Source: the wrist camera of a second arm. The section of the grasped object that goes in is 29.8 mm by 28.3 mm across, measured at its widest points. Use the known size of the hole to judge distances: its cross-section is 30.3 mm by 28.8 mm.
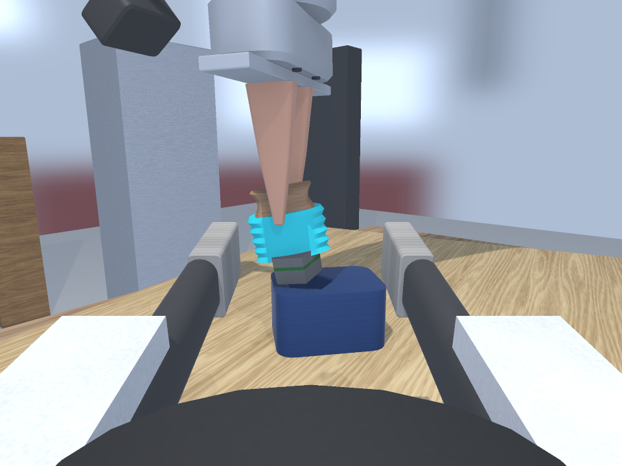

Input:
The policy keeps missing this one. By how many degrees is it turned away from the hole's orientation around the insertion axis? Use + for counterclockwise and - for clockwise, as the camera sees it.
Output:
-6.1°
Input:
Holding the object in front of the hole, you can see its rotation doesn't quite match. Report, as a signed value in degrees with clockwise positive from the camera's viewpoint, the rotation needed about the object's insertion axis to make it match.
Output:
-6.1 degrees
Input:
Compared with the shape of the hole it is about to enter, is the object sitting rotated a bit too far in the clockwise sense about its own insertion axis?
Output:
Yes
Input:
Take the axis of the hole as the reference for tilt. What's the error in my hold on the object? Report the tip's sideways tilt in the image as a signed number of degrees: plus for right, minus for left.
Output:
9.4°
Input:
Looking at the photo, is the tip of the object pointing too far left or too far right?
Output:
It's pointing too far right.
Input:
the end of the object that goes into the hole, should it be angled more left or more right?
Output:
left
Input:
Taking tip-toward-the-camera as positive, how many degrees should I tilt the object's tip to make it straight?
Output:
8.0 degrees
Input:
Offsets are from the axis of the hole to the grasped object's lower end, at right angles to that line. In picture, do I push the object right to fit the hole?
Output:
Yes
